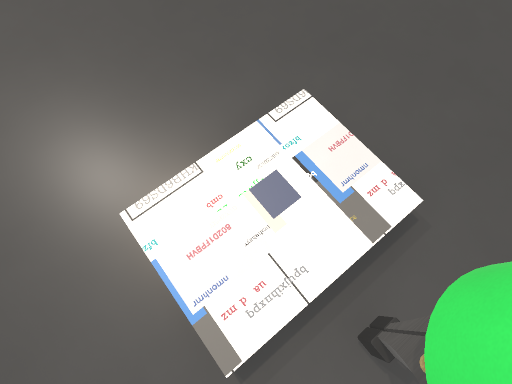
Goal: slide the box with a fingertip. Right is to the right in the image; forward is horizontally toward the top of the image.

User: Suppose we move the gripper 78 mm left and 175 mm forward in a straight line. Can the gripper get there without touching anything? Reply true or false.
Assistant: false
